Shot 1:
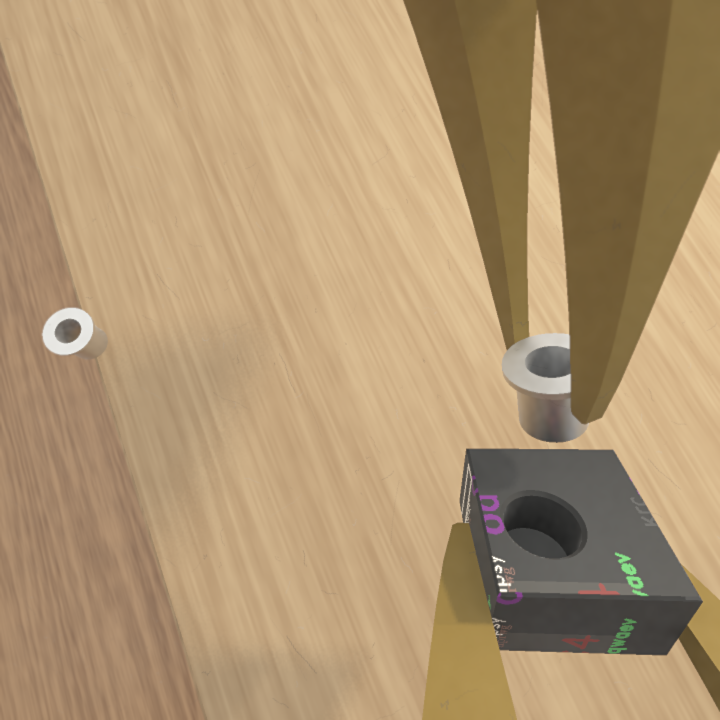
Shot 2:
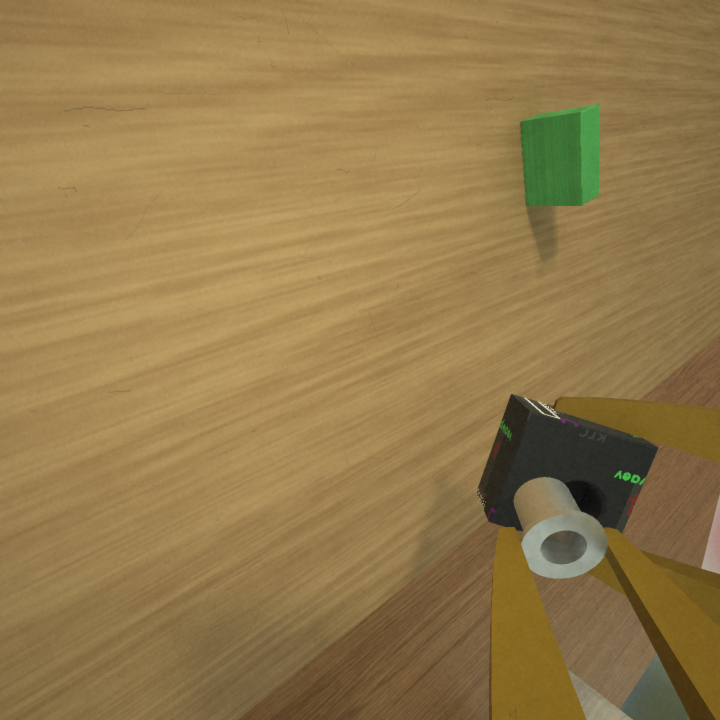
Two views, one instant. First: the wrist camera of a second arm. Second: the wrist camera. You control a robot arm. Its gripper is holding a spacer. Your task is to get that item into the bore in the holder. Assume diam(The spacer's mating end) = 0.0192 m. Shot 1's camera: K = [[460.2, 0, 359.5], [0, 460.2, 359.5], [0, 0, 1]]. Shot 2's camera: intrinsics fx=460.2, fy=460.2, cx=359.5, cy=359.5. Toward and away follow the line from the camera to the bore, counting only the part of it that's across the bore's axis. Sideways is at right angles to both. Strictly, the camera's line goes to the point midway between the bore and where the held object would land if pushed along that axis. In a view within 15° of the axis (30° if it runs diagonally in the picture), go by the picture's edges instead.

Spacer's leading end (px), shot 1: (553, 418)
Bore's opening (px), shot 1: (542, 522)
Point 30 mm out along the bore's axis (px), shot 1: (565, 442)
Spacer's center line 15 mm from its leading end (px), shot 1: (552, 380)
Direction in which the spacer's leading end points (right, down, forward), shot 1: [0.26, 0.78, 0.57]
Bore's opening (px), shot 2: (576, 506)
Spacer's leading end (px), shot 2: (541, 499)
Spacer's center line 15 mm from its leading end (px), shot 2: (556, 531)
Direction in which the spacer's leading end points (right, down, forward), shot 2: [0.05, -0.40, 0.92]
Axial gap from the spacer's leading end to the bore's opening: 18.6 mm
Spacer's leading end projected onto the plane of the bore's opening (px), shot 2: (525, 476)
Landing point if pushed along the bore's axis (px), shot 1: (541, 463)
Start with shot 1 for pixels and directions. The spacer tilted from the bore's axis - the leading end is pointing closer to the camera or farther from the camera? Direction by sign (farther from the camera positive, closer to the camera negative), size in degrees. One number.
9
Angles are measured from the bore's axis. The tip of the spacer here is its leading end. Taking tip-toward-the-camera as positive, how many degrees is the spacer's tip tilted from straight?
-9 degrees
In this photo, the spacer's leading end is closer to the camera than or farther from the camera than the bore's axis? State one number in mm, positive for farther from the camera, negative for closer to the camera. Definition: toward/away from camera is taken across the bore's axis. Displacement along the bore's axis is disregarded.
22.9
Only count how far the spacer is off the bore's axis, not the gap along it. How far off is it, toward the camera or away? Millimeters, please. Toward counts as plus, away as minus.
-22.9 mm
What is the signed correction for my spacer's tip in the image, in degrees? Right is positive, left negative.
-10°
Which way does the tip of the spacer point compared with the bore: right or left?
Right
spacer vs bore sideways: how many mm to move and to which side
4.4 mm, right
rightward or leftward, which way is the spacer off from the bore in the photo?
leftward
